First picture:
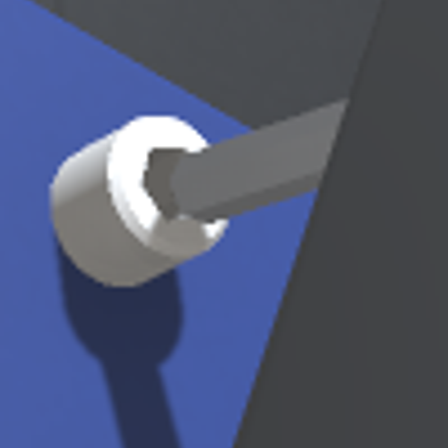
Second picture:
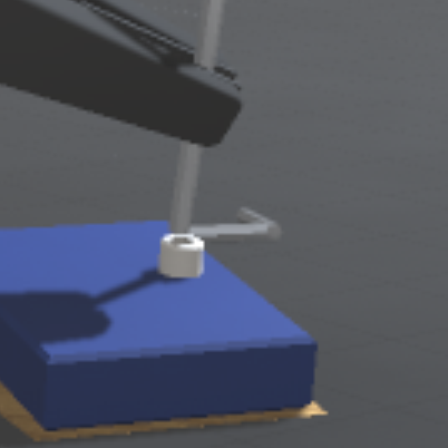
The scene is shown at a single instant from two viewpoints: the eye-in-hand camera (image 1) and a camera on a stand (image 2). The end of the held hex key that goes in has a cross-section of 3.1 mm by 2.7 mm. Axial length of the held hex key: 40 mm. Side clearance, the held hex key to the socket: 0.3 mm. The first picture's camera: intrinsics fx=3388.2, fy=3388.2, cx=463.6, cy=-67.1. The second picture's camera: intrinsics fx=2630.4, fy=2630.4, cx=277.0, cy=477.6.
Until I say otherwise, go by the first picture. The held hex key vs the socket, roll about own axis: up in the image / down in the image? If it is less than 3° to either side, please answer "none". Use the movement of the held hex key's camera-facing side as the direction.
up

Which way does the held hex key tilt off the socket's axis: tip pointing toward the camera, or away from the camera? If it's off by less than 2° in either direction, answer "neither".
toward

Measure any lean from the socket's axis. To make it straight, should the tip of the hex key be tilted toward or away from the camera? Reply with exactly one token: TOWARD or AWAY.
AWAY

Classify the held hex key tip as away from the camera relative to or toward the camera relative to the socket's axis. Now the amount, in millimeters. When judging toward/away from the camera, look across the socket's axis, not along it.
0 mm

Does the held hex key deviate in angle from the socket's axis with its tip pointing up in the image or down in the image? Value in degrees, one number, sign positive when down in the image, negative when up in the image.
-7

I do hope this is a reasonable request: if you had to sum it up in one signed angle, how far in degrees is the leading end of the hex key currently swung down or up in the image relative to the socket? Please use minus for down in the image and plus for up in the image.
+7°
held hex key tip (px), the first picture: (192, 190)
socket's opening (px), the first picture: (175, 183)
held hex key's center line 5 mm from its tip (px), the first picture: (277, 162)
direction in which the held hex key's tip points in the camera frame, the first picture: [-0.75, 0.28, 0.60]
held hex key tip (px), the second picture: (178, 232)
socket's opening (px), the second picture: (182, 240)
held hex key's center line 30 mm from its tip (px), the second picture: (207, 40)
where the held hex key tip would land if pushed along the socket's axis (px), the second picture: (178, 240)
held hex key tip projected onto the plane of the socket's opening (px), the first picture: (174, 200)
